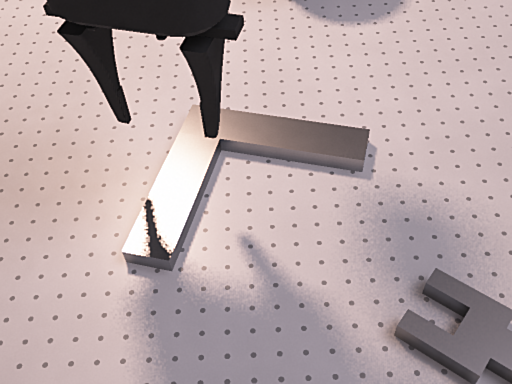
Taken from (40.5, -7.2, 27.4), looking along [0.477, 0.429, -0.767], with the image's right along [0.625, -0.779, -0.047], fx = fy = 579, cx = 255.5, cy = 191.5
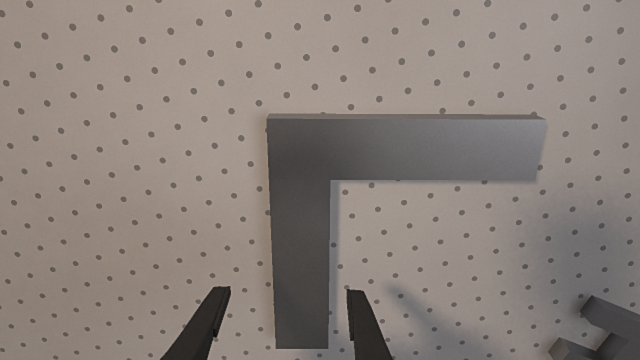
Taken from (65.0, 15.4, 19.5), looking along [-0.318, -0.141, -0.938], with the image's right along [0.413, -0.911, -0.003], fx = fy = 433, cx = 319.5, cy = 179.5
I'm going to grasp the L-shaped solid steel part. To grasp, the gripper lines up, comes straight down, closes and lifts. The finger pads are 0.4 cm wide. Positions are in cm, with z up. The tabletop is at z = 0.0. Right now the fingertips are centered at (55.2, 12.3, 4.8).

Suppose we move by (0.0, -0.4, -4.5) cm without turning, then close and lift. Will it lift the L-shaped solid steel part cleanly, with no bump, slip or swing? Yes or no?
Yes

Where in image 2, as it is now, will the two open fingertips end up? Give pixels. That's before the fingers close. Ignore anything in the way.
(256, 239) and (349, 242)

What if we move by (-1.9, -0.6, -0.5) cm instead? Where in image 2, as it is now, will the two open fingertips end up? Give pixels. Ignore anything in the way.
(230, 322) and (338, 324)

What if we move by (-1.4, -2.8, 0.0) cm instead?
(283, 339) and (393, 341)

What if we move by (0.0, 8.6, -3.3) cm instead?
(62, 178) and (167, 181)

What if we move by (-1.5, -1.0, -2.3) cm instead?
(249, 292) and (348, 295)

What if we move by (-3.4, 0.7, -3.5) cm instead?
(207, 297) and (300, 300)

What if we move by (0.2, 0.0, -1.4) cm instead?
(239, 267) and (346, 270)

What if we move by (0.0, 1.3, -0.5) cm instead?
(202, 272) and (316, 275)
